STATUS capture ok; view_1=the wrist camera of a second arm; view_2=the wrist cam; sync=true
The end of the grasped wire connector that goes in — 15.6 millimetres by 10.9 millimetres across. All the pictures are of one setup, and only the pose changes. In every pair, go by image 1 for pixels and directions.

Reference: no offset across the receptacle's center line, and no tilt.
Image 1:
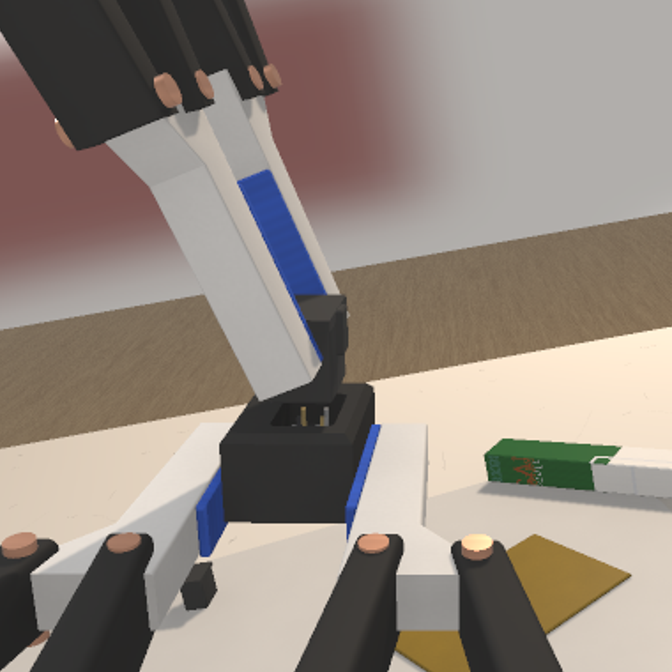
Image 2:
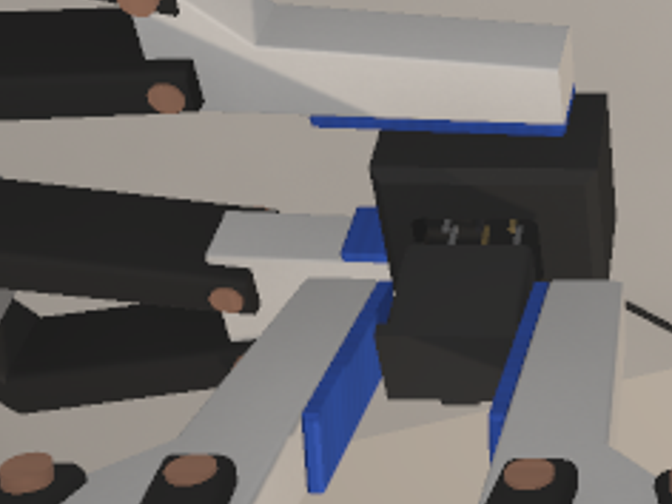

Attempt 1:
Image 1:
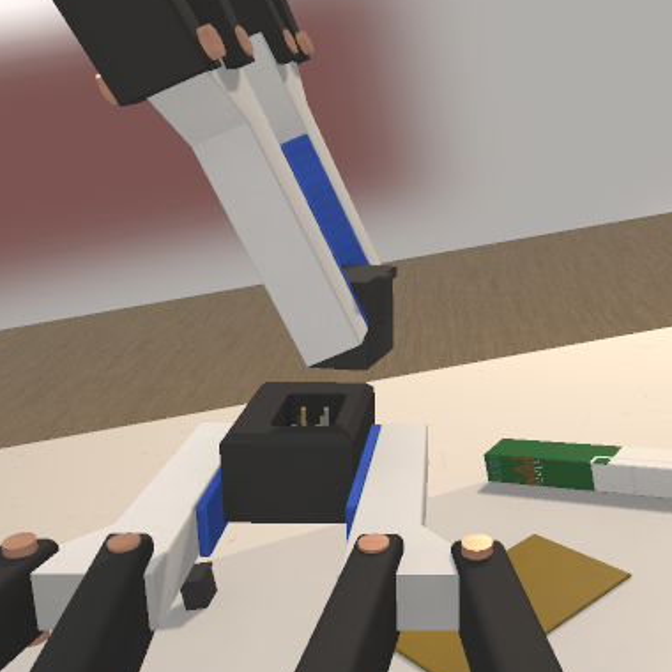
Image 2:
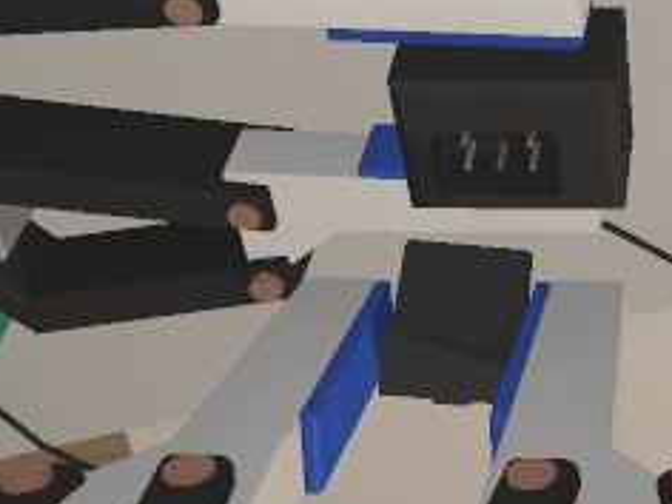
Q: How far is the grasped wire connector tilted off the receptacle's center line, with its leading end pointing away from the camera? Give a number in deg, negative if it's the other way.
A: -3
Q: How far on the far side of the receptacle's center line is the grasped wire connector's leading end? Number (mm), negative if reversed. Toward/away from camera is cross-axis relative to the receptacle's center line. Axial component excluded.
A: -4.6
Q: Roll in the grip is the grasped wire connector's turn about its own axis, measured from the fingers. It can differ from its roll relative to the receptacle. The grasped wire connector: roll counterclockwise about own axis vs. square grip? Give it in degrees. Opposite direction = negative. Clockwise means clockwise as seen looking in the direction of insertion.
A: -11
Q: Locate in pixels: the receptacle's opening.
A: (310, 409)
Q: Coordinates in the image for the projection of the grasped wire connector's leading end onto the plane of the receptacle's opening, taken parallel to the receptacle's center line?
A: (353, 415)
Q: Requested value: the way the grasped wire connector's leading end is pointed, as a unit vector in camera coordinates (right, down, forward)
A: [-0.01, 0.98, 0.17]
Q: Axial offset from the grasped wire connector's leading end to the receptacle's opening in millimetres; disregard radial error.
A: 10.8 mm

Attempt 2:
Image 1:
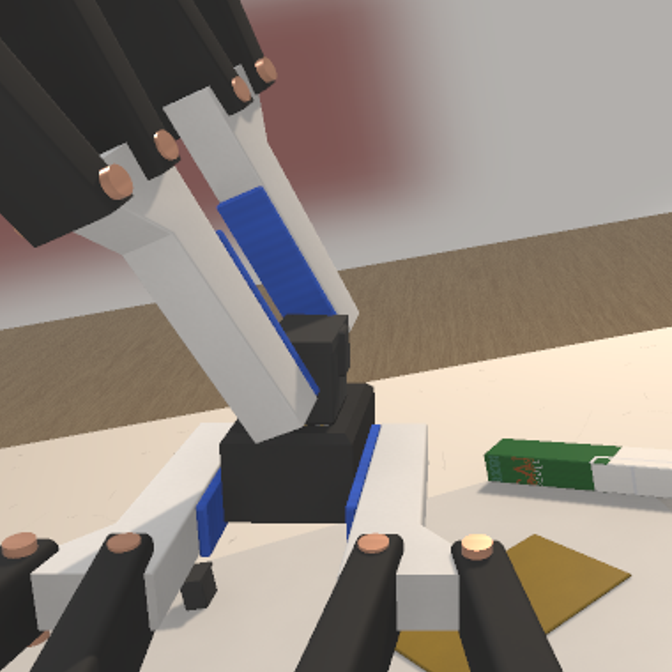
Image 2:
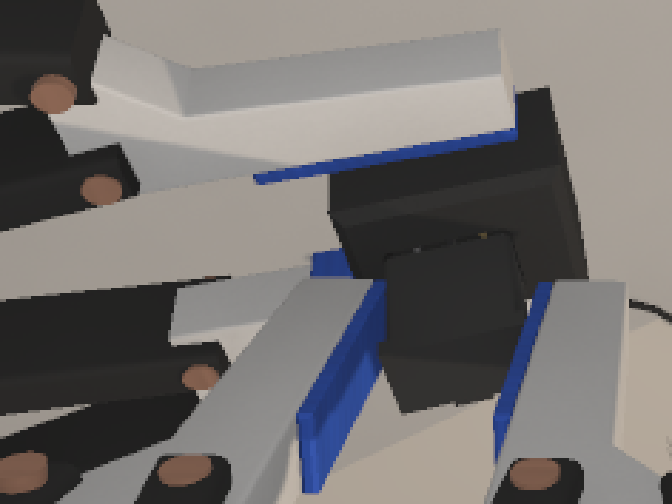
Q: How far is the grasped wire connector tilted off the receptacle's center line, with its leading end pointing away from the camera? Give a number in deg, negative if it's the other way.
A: 0
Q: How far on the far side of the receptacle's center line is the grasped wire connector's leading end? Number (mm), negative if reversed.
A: -0.1
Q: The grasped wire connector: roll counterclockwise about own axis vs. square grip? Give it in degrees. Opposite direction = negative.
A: +5
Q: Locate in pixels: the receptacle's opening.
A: (310, 409)
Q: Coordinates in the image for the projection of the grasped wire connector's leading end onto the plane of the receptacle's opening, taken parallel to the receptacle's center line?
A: (310, 409)
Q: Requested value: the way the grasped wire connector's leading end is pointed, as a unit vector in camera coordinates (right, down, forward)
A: [-0.02, 0.97, 0.23]
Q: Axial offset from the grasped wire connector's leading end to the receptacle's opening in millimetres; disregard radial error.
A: 0.2 mm
